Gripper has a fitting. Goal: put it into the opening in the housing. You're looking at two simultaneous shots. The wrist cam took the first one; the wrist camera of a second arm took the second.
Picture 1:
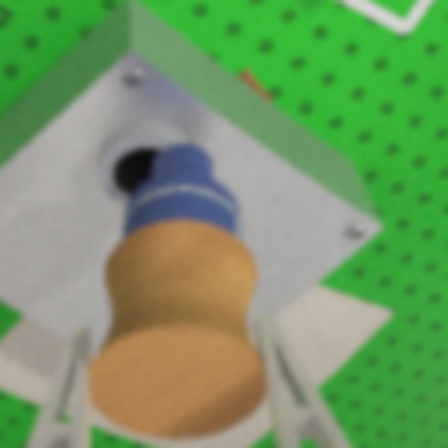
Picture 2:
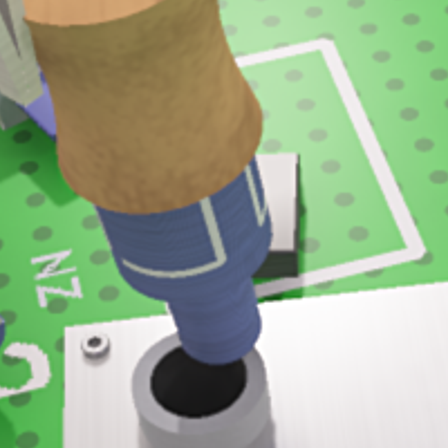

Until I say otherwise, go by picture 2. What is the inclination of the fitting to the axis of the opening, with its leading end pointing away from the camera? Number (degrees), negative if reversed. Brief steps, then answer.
If it were straight, the fitting would be seen about 40° from end-on
It's seen about 39° from end-on
Its back end leans 40 - 39 = 1° closer to the camera, so its leading end points farther from the camera
Answer: 1
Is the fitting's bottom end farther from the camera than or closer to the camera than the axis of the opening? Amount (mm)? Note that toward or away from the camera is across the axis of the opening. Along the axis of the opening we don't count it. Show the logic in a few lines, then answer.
Picture 2: leading end at [222, 331], opening at [198, 378]
Picture 1: leading end at [183, 166], opening at [145, 173]
Let g be the gap along the axis, d the offset away from picture 2's camera, and s the offset to the right in picture 2
s ≈ 5.1 mm
In picture 2 it looks 6.9 mm out along the axis: 0.63 g + 0.78 d - 0.01 s = 6.9
In picture 1 it looks -1.2 mm out along the axis: 0.55 g - 0.63 d + 0.54 s = -1.2
Solving: g = 1.6 mm, d = 7.6 mm
Answer: 7.6 mm farther
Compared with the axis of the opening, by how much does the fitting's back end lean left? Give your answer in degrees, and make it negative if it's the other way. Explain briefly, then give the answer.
Leading end at [222, 331]
50 mm back along its center line: [151, 107]
If it were straight, that would be at [180, 95]
The difference has a component of 31.3 px left
At about 7.4 px/mm, that's 31.3 / 7.4 = 4.2 mm
Its back end leans asin(4.2 / 50) = 5° that way, so its leading end points right
Answer: 5
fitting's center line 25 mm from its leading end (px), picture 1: [182, 223]
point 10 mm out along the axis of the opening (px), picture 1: [147, 196]
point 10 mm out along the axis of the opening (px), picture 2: [190, 339]
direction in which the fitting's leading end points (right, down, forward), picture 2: [0.14, 0.57, 0.81]
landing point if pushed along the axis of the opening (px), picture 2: [223, 337]
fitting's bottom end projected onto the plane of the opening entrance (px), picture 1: [183, 162]
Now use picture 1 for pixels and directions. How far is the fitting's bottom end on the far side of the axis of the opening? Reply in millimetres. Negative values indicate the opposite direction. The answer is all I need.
-2.2
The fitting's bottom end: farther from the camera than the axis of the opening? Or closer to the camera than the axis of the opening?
closer
